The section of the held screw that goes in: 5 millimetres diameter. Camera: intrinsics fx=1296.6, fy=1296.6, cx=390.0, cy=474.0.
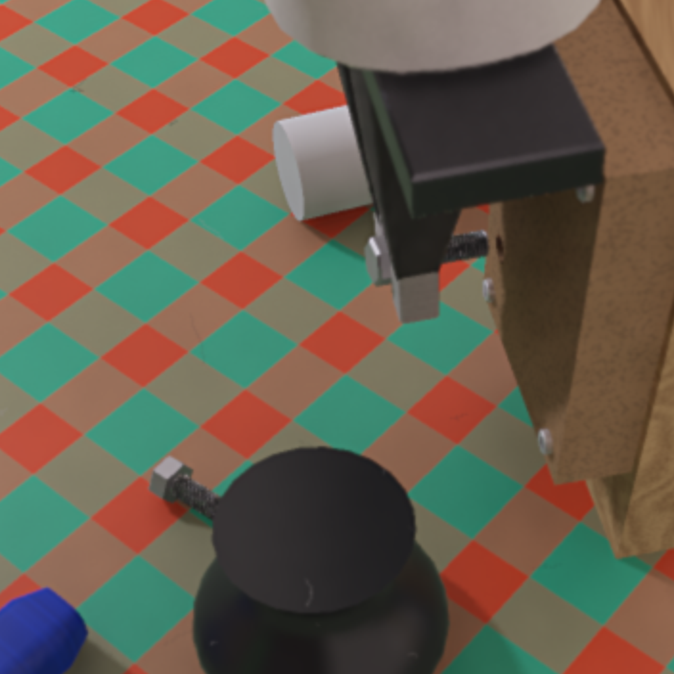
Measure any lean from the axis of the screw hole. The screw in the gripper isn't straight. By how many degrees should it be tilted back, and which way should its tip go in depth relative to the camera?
8°, tip toward the camera

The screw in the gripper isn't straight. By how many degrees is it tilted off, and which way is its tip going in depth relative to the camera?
8°, tip away from the camera

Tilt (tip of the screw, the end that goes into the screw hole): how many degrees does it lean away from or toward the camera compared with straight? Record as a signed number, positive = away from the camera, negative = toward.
8°

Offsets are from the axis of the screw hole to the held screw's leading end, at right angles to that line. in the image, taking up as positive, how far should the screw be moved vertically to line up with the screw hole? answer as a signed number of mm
-1.4 mm

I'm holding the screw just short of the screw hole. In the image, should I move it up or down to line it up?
down
